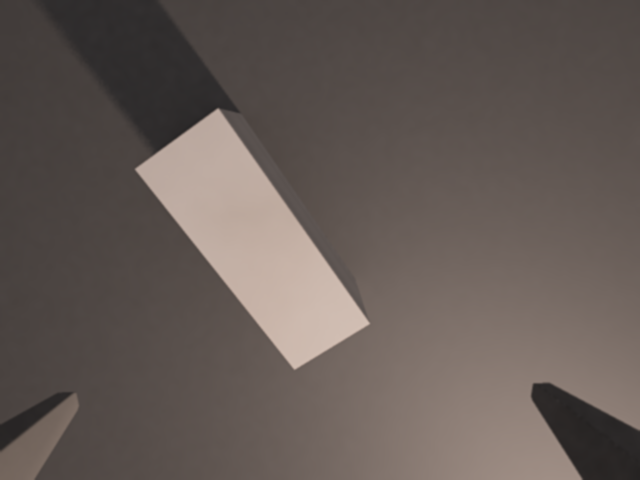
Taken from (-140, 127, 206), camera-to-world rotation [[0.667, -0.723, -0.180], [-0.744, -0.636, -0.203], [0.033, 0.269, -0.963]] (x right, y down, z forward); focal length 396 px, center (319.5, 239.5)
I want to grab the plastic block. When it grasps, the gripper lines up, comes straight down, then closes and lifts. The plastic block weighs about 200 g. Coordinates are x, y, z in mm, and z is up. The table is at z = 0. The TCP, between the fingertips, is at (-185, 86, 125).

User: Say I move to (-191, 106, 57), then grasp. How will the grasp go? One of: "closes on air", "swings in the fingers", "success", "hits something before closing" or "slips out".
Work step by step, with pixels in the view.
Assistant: Open fingertips: (121, 266) and (394, 263)
Their height above the table: 57 mm
Way in: clear.
Between the pads: nothing. They close 4 mm short of it.
Answer: closes on air
